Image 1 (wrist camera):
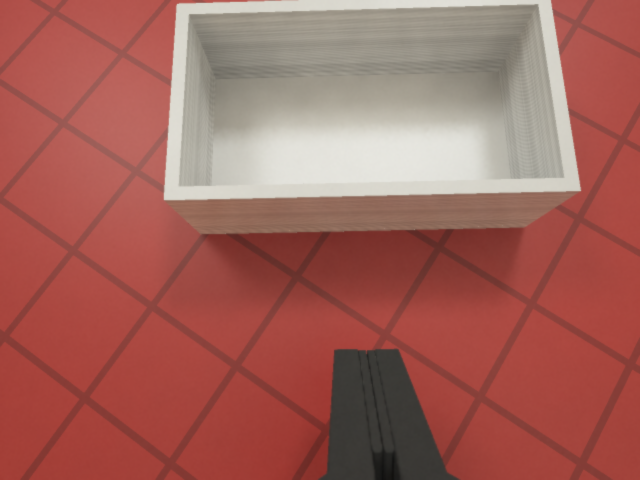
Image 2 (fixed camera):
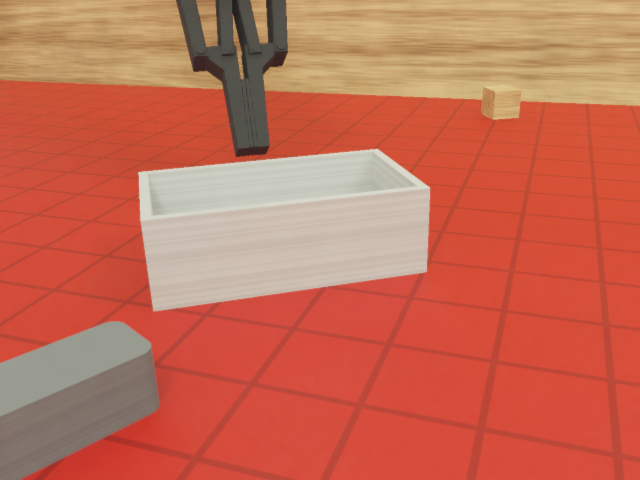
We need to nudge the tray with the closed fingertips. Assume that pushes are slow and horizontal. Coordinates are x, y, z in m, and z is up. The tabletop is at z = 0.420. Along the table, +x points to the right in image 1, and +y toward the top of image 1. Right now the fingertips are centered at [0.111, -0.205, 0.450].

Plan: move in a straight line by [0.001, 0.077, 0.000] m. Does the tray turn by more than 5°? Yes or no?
No

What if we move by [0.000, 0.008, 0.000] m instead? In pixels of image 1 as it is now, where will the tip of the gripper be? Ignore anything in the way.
[365, 350]

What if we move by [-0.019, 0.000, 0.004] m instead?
[295, 381]

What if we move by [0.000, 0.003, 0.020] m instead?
[374, 371]

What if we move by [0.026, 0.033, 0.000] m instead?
[454, 262]

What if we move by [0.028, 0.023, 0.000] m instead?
[462, 297]

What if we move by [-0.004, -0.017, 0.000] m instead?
[353, 445]
